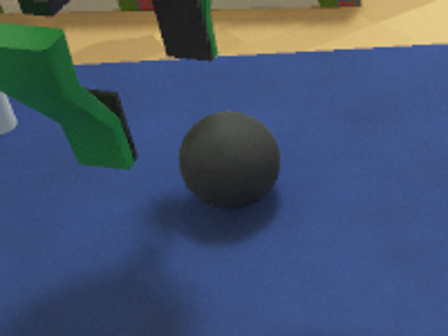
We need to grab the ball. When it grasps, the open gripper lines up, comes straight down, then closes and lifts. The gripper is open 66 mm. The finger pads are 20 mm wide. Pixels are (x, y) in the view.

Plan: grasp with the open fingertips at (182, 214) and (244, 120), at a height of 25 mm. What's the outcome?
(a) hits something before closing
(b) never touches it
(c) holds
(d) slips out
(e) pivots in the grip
c
